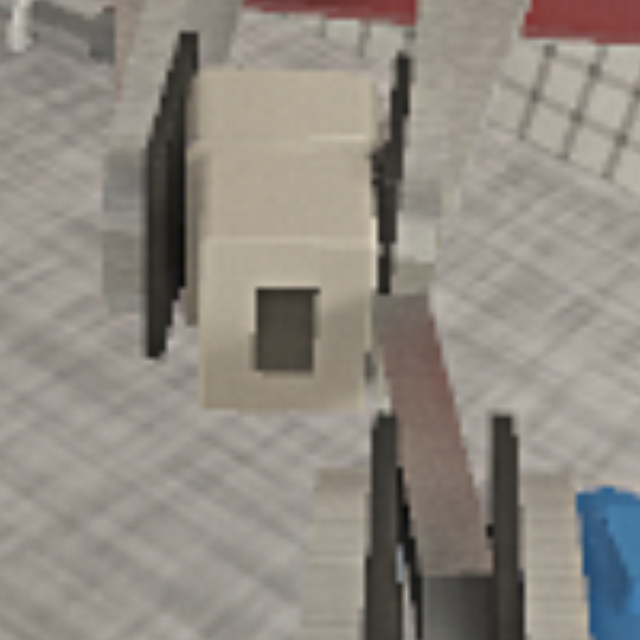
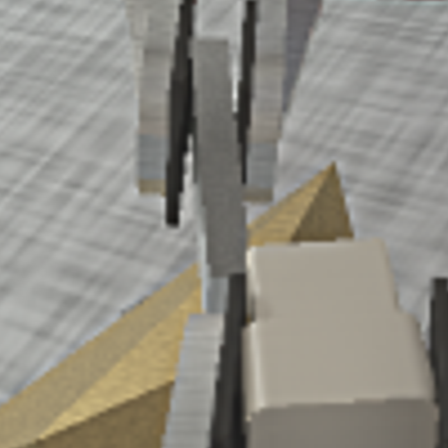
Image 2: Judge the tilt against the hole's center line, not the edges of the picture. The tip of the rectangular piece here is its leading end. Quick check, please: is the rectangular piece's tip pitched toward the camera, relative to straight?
No

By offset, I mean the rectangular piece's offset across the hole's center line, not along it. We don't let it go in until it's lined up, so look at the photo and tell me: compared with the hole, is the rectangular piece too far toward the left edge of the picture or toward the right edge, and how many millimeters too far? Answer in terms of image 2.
Toward the left edge, 10 mm

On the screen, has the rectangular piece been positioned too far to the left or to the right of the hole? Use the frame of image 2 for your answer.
It has been positioned too far to the left.
